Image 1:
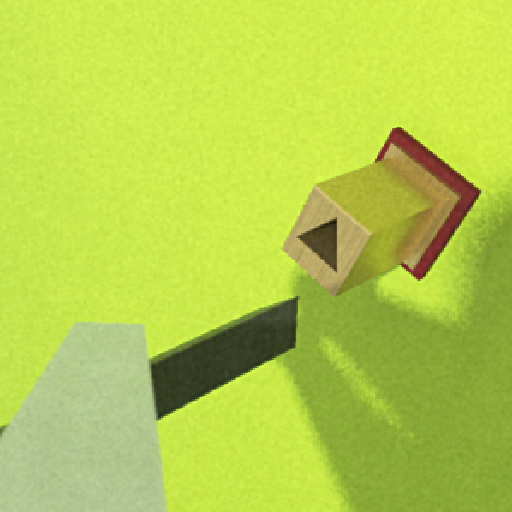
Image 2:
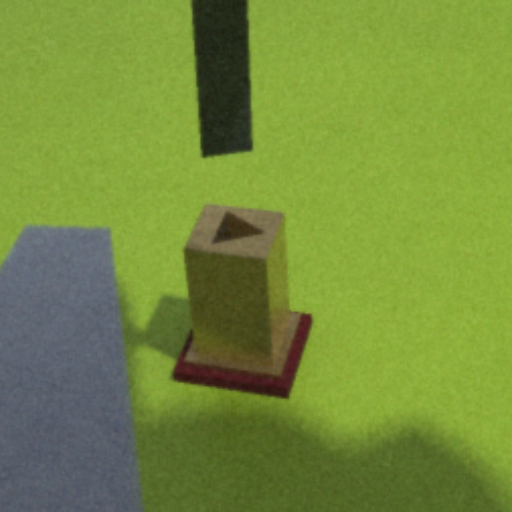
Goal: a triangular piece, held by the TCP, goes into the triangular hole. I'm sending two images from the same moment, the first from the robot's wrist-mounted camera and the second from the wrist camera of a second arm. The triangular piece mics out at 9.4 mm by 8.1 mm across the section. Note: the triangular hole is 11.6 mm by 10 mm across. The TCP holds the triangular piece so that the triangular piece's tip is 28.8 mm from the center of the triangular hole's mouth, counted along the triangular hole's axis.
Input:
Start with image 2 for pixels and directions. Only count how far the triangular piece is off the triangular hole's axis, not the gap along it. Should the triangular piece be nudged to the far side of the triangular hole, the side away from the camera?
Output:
Yes
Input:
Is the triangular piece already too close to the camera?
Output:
Yes
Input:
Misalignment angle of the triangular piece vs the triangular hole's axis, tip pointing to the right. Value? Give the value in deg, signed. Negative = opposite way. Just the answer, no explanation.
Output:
-2
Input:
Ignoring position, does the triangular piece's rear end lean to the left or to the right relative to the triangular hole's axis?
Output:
Right
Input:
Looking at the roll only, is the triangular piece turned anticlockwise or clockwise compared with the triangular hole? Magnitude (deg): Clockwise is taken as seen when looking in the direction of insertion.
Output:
Clockwise, 4°
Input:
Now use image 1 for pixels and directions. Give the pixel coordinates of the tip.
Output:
(284, 317)
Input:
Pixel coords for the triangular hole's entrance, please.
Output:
(323, 242)
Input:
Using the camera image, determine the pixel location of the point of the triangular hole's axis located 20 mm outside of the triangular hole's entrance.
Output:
(259, 270)
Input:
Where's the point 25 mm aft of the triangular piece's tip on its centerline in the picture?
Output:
(182, 366)
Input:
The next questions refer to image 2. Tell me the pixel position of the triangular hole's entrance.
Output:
(234, 228)
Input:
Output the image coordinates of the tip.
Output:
(224, 146)
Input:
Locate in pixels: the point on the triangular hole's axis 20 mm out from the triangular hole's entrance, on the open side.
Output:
(227, 147)
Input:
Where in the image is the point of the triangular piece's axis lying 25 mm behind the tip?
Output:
(218, 23)
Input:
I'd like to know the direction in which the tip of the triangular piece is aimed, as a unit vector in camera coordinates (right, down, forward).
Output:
[0.04, 0.83, 0.56]
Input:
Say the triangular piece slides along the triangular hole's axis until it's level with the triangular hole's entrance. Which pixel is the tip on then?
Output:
(234, 269)
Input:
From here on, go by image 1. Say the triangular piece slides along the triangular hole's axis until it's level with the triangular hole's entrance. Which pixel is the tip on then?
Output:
(376, 269)
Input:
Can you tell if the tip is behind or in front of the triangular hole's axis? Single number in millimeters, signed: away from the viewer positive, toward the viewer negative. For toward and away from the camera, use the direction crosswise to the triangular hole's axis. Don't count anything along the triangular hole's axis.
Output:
-9
